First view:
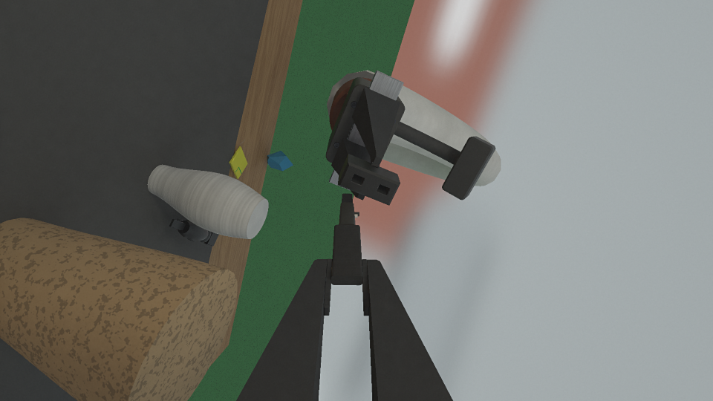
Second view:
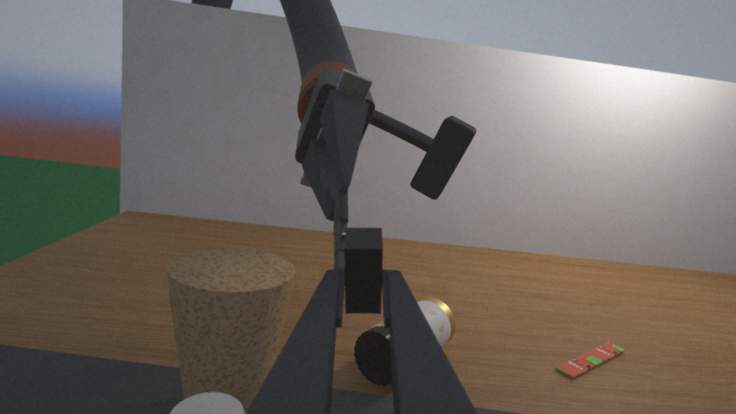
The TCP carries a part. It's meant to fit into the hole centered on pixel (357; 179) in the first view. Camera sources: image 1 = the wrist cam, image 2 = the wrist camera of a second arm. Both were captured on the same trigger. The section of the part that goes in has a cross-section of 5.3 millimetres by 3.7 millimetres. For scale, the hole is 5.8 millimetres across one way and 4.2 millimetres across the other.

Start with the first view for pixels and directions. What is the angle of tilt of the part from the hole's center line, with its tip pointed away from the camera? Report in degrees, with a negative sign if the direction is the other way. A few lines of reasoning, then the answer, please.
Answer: If it were straight, the part would be seen about 22° from end-on
It's seen about 25° from end-on
Its back end leans 25 - 22 = 3° away from the camera, so its tip points towards the camera
Final answer: -3

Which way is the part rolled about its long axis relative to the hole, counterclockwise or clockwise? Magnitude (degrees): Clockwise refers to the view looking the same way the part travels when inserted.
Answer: counterclockwise, 22 degrees

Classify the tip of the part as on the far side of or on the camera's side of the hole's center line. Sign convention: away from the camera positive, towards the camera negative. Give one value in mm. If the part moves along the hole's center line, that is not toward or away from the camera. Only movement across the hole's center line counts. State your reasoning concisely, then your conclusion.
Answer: The first view: tip at [347, 196], hole at [357, 179]
The second view: tip at [340, 272], hole at [364, 271]
Let g be the gap along the axis, d the offset away from the first view's camera, and s the offset to the right in the first view
s ≈ -5.4 mm
In the first view it looks 8.2 mm out along the axis: 0.33 g + 0.94 d + 0.04 s = 8.2
In the second view it looks -0.6 mm out along the axis: 0.58 g + 0.32 d + 0.75 s = -0.6
Solving: g = 1.3 mm, d = 8.5 mm
Final answer: 8.5

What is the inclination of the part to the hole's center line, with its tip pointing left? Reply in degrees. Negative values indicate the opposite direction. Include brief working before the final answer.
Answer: Tip at [347, 196]
50 mm back along its center line: [347, 247]
If it were straight, that would be at [345, 241]
The difference has a component of 1.5 px right
At about 2.47 px/mm, that's 1.5 / 2.47 = 0.6 mm
Its back end leans asin(0.6 / 50) = 1° that way, so its tip points left
Final answer: 1

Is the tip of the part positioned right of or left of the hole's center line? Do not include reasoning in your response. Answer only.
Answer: left

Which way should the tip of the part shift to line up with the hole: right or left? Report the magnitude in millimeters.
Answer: right, 5.4 mm
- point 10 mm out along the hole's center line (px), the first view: [358, 186]
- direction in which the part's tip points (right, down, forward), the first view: [-0.02, -0.42, 0.91]
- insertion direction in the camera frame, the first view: [-0.01, -0.38, 0.93]
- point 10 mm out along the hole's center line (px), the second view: [364, 257]
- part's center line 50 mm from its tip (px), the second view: [341, 212]
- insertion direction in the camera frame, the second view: [0.00, 0.46, -0.89]
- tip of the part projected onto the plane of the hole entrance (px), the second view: [339, 274]
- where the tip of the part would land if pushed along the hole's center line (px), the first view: [347, 195]
